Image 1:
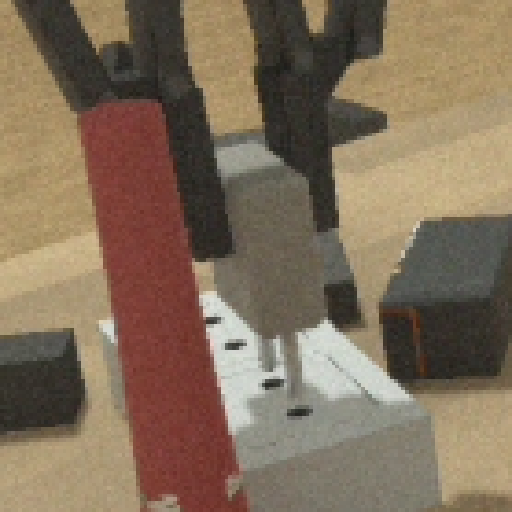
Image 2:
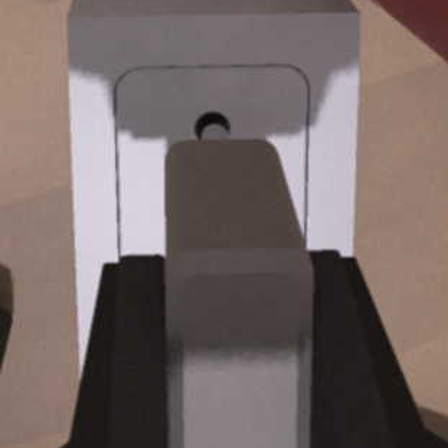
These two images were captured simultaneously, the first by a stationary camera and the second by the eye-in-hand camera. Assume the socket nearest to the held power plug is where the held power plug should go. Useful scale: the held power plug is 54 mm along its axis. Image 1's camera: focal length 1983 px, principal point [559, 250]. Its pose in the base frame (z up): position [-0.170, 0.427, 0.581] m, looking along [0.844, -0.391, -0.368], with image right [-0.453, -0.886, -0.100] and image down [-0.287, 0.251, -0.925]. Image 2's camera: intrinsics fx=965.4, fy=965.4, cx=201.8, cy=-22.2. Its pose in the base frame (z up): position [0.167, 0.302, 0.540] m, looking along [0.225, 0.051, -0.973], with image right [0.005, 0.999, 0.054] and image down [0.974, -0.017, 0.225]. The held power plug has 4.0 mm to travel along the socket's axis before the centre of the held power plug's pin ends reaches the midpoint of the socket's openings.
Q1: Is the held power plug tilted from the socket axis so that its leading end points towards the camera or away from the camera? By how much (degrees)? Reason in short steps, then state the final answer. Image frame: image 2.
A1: If it were straight, the held power plug would be seen about 26° from end-on
It's seen about 25° from end-on
Its rear end leans 26 - 25 = 1° towards the camera, so its leading end points away from the camera
Final answer: Away, 1°
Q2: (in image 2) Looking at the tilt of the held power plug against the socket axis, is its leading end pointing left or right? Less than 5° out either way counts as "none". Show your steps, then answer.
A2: Leading end at [214, 188]
50 mm back along its center line: [237, 372]
If it were straight, that would be at [242, 371]
The difference has a component of 4.6 px left
At about 8.43 px/mm, that's 4.6 / 8.43 = 0.5 mm
Its rear end leans asin(0.5 / 50) = 1° that way, so its leading end points right
Final answer: none
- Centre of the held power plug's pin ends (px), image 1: [283, 383]
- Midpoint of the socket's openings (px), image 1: [285, 397]
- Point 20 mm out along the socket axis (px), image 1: [272, 319]
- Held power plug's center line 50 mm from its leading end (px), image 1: [251, 180]
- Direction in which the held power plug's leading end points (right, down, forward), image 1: [0.09, 0.93, 0.36]
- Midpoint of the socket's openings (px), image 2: [212, 179]
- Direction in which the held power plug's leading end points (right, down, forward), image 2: [-0.04, -0.23, 0.97]
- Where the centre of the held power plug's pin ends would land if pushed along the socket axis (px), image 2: [213, 178]
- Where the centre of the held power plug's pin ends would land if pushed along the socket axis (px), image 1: [285, 398]
